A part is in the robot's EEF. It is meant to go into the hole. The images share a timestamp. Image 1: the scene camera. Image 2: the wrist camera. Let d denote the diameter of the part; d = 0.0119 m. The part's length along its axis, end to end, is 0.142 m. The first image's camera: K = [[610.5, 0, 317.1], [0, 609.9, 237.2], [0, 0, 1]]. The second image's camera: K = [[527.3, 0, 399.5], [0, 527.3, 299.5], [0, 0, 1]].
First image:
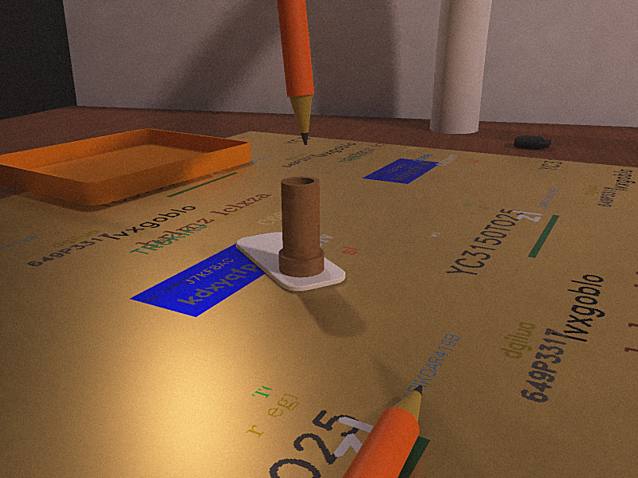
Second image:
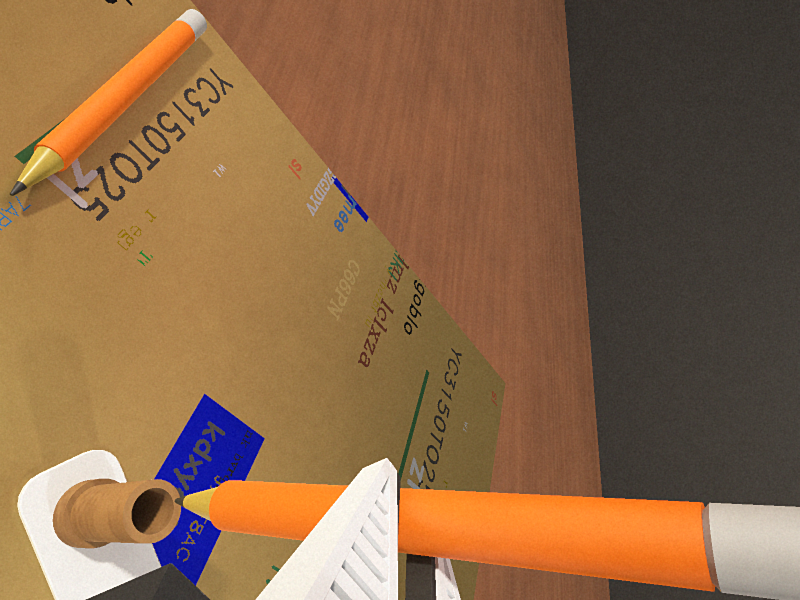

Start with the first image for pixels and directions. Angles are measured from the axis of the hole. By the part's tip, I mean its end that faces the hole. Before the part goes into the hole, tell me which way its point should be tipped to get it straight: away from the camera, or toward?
Away

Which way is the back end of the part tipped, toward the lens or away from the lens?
Away from the lens

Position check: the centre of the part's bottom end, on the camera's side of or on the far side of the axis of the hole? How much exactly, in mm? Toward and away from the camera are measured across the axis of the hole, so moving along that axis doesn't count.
2.6 mm to the camera's side

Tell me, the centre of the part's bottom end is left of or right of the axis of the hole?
right

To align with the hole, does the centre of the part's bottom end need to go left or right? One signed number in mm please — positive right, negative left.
-2.7

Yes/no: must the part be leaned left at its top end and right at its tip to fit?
no

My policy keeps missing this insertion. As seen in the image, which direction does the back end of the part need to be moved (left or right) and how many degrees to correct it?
Right, 5.0 degrees
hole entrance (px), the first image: [300, 181]
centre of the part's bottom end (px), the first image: [305, 144]
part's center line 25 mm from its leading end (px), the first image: [299, 87]
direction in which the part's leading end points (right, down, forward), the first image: [0.10, 0.96, 0.26]
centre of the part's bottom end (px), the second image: [176, 500]
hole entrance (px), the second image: [153, 510]
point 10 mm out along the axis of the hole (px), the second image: [171, 510]
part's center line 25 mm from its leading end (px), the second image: [237, 505]
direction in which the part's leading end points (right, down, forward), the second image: [-0.84, 0.15, 0.53]
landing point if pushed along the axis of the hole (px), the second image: [144, 502]
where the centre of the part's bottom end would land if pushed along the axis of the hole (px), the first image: [306, 182]

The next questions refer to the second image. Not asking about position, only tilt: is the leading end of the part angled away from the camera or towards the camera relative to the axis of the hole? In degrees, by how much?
5.3 degrees towards

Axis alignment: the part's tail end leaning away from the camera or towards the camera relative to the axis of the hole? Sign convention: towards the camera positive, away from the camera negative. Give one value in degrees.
-5.3

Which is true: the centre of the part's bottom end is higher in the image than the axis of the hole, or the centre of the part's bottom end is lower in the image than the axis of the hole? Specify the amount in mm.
2.4 mm higher

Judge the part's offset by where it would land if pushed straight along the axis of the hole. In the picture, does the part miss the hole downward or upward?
It misses upward in the picture.

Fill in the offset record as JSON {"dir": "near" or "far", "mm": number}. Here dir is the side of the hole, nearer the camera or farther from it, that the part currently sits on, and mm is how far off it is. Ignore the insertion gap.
{"dir": "near", "mm": 2.8}

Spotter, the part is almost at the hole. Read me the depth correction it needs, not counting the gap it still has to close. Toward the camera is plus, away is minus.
-2.8 mm
